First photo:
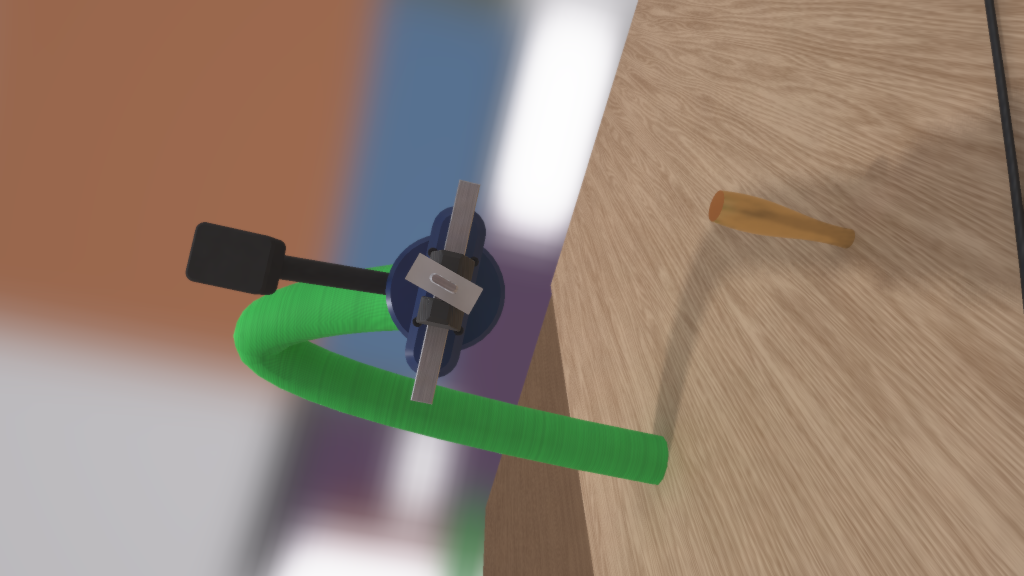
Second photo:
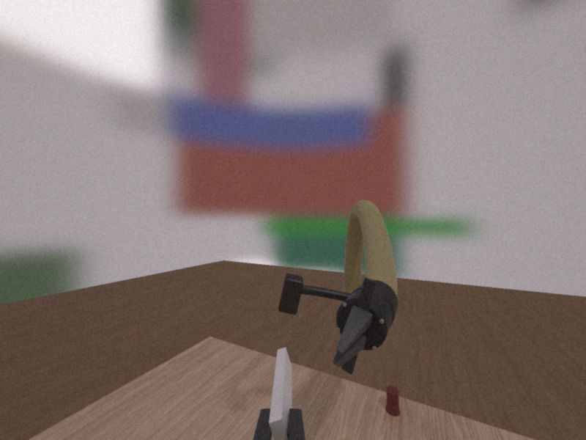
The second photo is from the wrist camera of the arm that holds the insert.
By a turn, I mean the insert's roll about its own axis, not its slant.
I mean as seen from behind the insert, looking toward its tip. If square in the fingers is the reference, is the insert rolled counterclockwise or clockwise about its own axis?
Counterclockwise
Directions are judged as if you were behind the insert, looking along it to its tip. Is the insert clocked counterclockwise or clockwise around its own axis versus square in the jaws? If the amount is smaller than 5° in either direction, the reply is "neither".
Counterclockwise
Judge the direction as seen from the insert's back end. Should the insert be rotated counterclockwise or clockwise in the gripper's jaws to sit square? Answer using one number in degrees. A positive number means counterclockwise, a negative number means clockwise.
-17
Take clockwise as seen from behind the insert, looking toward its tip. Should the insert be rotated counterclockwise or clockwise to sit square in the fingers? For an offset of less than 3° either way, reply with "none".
Clockwise
